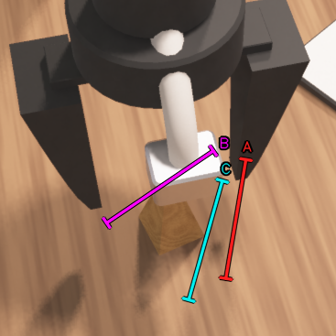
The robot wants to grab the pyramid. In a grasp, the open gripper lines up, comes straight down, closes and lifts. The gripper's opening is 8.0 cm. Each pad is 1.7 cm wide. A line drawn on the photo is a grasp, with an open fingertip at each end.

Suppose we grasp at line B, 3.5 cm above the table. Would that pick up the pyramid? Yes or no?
Yes
